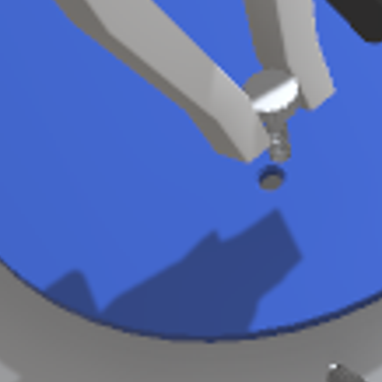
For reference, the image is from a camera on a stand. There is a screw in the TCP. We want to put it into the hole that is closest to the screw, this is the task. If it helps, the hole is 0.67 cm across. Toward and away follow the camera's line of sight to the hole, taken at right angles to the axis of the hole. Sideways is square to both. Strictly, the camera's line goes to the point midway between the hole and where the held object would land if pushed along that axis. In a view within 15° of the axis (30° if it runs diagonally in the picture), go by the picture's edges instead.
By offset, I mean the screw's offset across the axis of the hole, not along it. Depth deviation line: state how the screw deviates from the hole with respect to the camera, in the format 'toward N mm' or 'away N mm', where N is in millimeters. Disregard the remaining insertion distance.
toward 2.3 mm

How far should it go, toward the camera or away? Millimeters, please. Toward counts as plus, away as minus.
-2.3 mm

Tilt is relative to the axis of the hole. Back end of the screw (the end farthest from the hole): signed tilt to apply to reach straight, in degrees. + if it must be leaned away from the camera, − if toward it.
-5°

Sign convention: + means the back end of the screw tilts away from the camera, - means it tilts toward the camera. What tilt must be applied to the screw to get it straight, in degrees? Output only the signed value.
-5

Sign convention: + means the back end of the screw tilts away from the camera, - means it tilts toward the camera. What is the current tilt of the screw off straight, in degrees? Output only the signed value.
+5

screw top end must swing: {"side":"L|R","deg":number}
{"side":"L","deg":5}

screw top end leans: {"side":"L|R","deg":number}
{"side":"R","deg":5}

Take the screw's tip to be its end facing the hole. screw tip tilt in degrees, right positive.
-5

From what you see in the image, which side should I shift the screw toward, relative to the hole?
The left

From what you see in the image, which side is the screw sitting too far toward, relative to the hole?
The right

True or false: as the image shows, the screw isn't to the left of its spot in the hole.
True
